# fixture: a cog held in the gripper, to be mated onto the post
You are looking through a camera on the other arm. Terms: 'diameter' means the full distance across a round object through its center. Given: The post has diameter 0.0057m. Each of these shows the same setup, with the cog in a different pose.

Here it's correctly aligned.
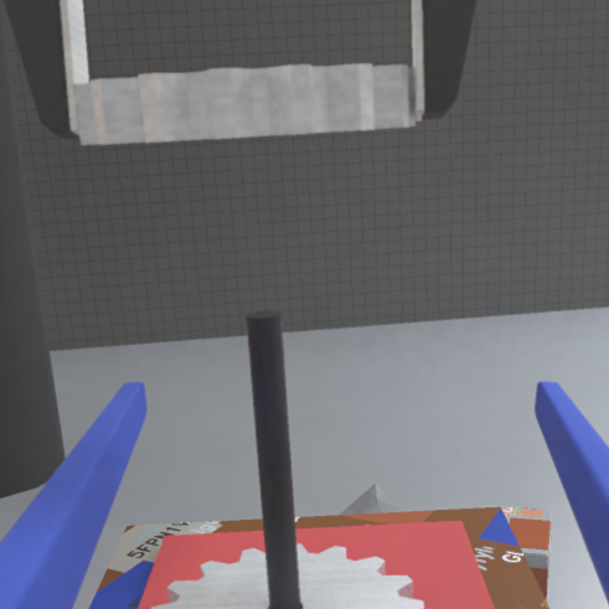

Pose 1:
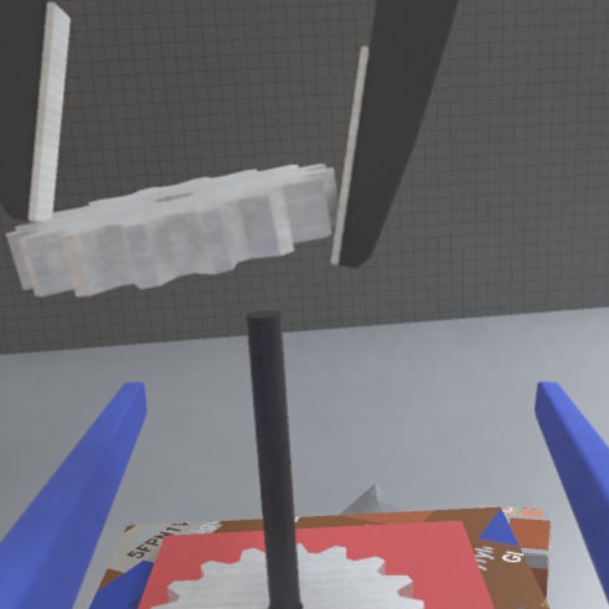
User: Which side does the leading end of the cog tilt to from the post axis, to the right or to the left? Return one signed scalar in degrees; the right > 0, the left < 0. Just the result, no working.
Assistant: 7

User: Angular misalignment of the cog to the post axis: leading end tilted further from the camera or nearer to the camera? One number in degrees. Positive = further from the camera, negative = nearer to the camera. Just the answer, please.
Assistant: 2

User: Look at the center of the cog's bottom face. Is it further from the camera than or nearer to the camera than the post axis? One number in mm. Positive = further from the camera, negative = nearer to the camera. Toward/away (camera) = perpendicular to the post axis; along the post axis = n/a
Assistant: -0.1
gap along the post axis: 11.2 mm

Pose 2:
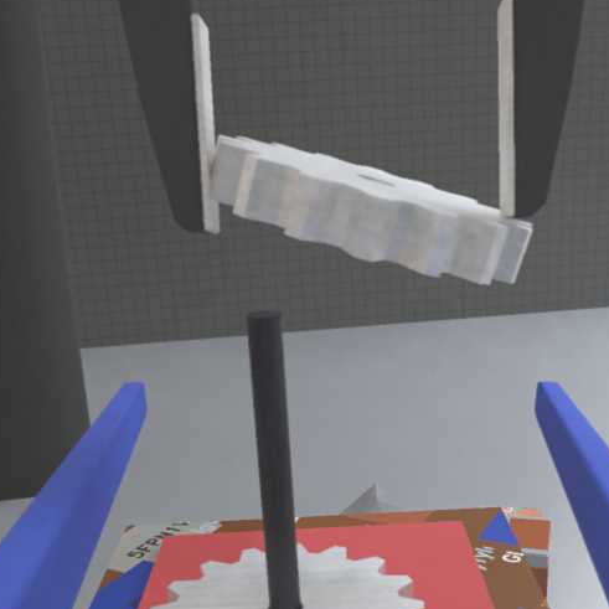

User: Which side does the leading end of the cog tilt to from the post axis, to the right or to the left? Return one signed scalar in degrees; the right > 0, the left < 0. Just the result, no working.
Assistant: -18

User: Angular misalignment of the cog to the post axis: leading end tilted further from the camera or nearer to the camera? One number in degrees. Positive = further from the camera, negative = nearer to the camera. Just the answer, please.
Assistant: 2

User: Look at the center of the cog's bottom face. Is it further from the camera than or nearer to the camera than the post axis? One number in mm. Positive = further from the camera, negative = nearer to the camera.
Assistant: -0.3
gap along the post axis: 12.4 mm

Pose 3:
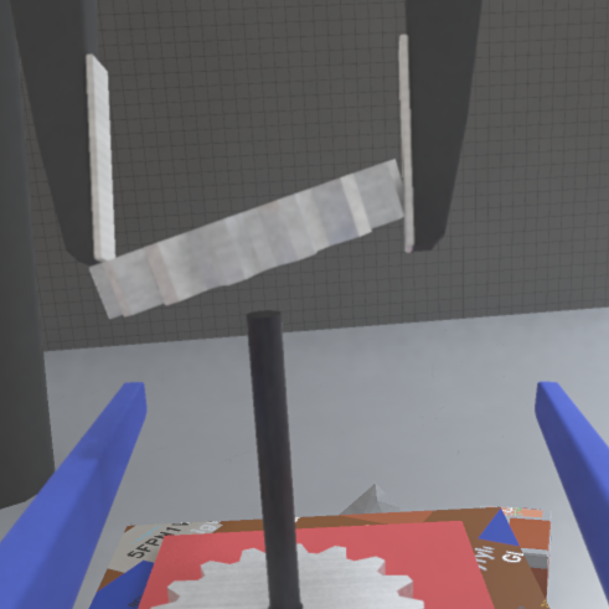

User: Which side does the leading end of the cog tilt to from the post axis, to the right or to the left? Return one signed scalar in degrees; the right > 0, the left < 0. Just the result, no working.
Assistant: 16

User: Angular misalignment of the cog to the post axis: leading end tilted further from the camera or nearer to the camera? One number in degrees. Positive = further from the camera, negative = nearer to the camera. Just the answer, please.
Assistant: -5

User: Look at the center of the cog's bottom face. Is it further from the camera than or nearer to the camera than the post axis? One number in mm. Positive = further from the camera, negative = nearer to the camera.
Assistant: -0.3
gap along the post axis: 8.4 mm

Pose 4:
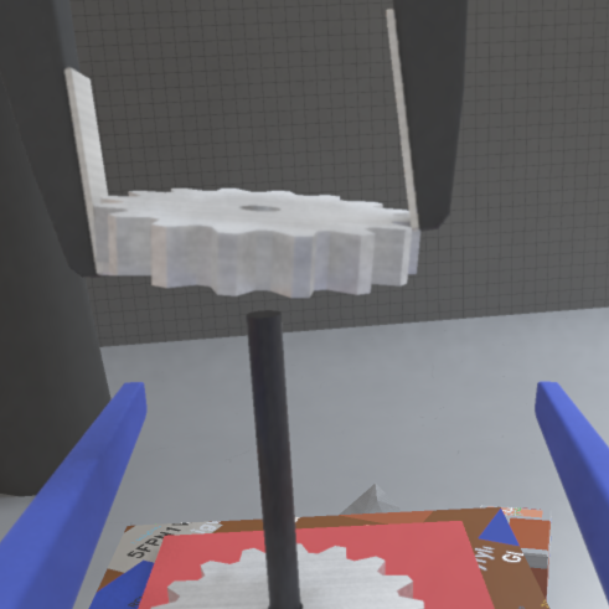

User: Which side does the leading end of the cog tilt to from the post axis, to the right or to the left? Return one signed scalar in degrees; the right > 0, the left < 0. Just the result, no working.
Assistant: -6

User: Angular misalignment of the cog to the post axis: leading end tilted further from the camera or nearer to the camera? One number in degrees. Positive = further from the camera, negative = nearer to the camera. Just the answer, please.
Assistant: 3

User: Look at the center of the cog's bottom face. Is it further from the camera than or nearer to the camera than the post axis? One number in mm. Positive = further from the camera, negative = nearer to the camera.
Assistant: -0.3
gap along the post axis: 8.7 mm

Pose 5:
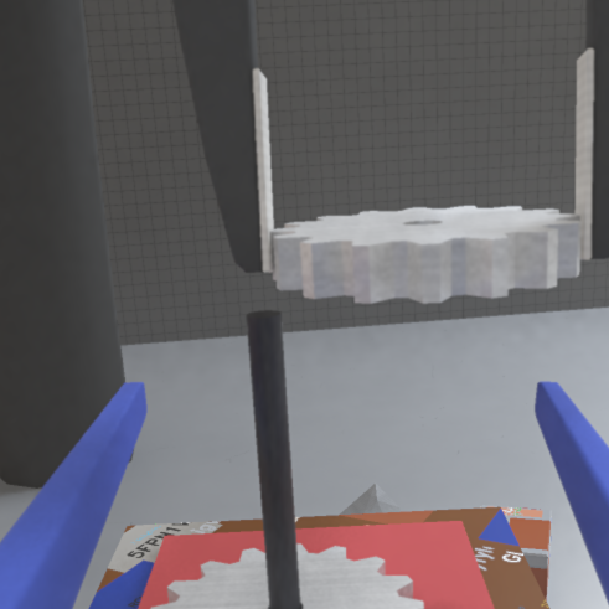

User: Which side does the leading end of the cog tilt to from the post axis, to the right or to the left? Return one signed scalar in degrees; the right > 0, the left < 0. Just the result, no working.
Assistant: 0

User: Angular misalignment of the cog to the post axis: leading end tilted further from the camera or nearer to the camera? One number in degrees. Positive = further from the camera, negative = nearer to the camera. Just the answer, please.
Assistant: 0

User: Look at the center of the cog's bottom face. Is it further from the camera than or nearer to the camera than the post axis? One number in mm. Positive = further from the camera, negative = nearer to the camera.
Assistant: 6.0
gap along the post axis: 4.5 mm

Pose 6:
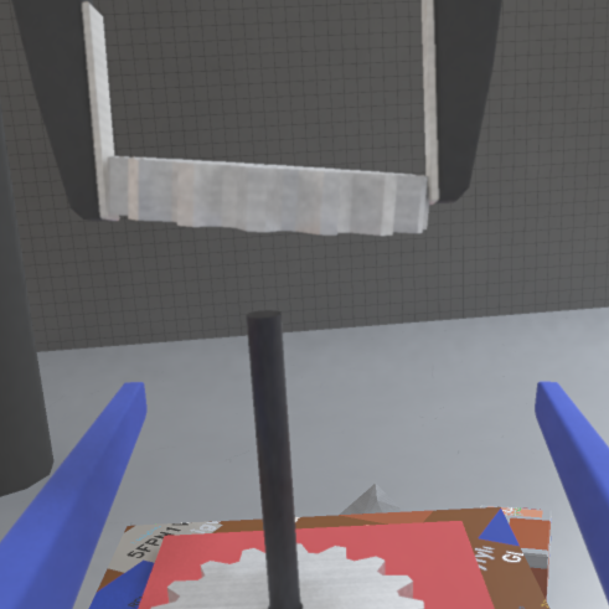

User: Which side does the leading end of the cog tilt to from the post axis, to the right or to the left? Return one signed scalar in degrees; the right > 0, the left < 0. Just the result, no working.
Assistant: -7

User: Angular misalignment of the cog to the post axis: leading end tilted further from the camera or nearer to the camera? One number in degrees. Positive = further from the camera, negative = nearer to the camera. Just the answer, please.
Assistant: -2

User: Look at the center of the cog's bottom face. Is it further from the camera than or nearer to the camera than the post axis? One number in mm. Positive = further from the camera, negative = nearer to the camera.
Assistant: 1.9
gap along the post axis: 14.8 mm

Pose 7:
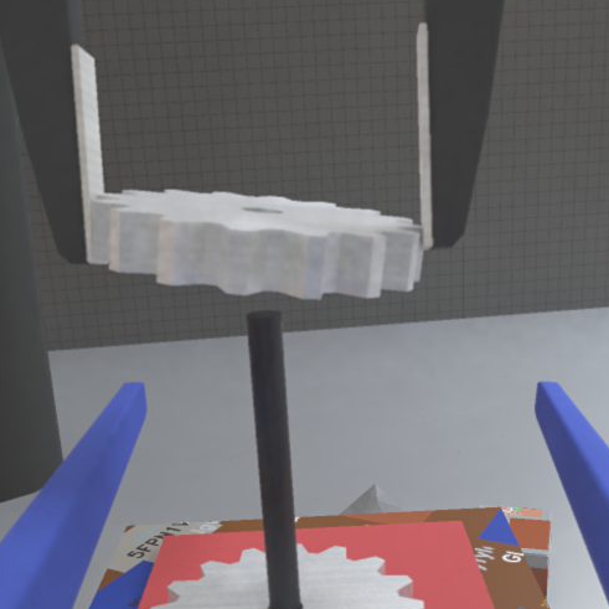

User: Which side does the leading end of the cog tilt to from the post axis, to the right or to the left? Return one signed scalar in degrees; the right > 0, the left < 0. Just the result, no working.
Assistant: -8

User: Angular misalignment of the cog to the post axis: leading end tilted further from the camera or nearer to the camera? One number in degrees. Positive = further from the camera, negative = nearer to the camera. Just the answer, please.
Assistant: 1

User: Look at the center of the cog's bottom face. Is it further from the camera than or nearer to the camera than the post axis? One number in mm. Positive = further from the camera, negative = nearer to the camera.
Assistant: -3.6
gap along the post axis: 8.7 mm
